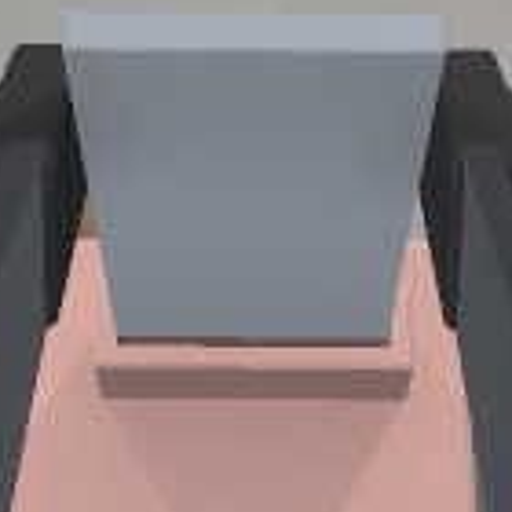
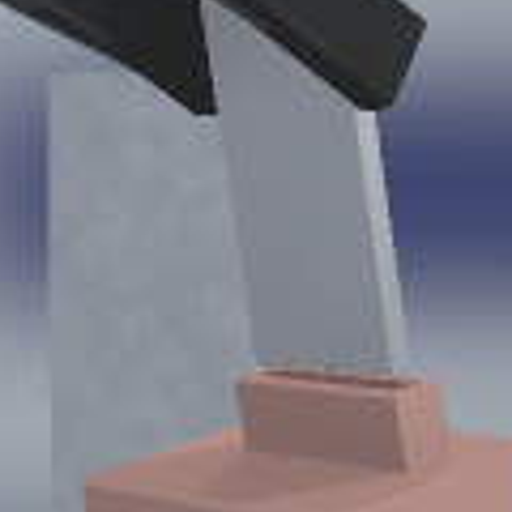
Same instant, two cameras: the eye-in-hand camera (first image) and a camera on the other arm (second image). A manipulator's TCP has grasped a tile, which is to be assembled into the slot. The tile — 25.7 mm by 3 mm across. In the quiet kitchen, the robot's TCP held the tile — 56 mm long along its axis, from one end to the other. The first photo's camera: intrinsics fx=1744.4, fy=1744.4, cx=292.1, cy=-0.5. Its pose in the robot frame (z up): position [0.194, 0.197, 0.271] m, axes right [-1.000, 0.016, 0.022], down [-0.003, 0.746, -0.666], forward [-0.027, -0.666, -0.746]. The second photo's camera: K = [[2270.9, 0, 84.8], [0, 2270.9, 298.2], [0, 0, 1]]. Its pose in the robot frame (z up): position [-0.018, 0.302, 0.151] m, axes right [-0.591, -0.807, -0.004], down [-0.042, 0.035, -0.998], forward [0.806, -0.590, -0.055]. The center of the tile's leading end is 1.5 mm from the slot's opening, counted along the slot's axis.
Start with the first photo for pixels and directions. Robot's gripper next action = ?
It's lined up and straight, so slide it straight in.
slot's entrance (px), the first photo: (254, 328)
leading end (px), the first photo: (252, 322)
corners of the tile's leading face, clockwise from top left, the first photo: (118, 306), (387, 308), (387, 339), (116, 337)
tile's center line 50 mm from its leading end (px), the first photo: (254, 75)
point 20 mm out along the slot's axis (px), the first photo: (255, 248)
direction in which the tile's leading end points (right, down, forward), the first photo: [-0.02, 0.51, 0.86]
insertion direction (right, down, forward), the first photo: [-0.02, 0.51, 0.86]
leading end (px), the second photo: (331, 367)
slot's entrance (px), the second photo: (333, 379)
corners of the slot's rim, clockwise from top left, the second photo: (255, 375), (276, 368), (417, 383), (395, 390)
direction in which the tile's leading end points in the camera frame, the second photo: [0.16, 0.97, 0.17]
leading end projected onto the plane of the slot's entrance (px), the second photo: (332, 379)
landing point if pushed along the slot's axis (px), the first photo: (252, 328)
